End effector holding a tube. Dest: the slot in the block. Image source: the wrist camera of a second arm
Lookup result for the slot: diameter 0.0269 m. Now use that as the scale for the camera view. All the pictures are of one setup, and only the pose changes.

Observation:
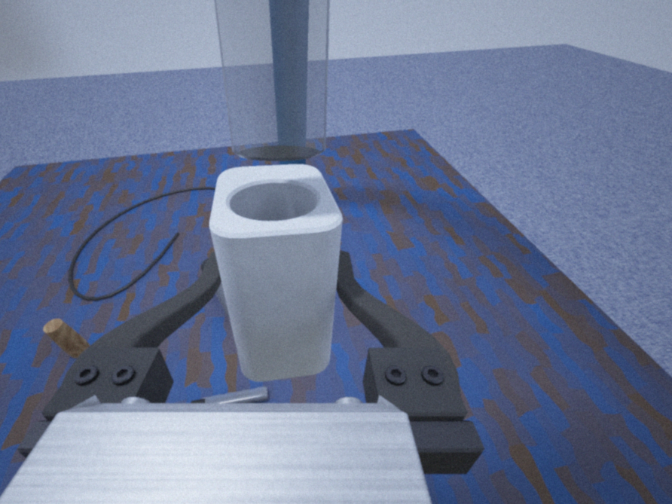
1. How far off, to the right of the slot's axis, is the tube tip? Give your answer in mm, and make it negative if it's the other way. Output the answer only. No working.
2
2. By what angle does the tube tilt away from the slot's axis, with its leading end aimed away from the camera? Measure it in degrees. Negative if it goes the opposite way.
-8
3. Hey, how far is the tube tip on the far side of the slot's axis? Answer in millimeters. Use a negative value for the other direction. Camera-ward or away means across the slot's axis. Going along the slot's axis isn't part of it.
1
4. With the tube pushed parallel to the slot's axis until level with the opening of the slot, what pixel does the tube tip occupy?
(281, 195)

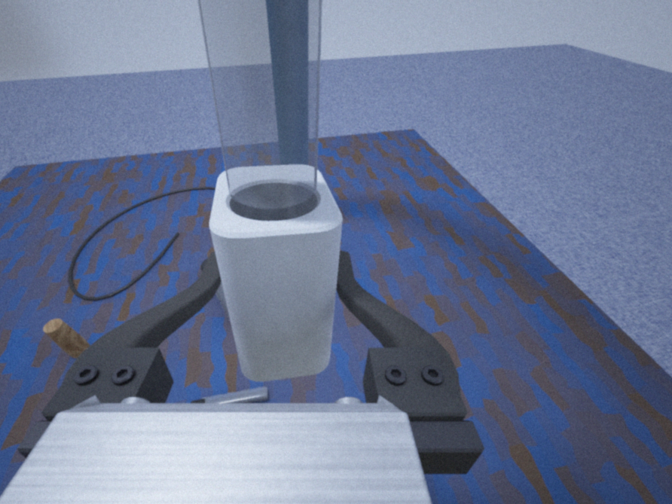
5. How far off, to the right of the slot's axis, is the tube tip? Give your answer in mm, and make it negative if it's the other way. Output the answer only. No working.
0
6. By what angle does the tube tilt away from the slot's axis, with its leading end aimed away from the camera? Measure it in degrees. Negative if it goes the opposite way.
0
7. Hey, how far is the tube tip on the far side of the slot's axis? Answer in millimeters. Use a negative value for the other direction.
0
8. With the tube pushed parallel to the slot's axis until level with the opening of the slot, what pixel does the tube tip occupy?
(273, 197)

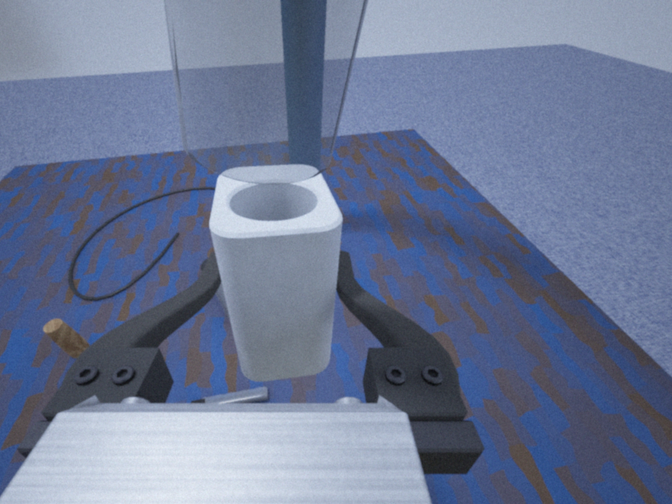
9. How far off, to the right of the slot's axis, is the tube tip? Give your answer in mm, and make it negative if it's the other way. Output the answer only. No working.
-2
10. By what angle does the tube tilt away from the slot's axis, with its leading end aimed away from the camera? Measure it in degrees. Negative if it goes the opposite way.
8
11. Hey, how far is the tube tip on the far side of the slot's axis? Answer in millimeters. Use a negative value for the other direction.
-29
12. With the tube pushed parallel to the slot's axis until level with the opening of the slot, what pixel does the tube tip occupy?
(268, 254)

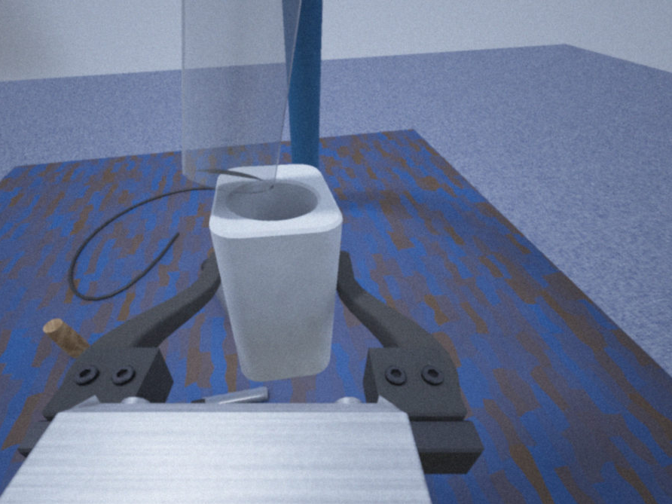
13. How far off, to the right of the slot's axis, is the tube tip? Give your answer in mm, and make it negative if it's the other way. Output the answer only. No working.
-12
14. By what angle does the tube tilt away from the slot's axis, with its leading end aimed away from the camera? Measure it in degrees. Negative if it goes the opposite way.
-7
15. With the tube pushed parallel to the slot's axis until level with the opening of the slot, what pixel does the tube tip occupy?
(233, 198)
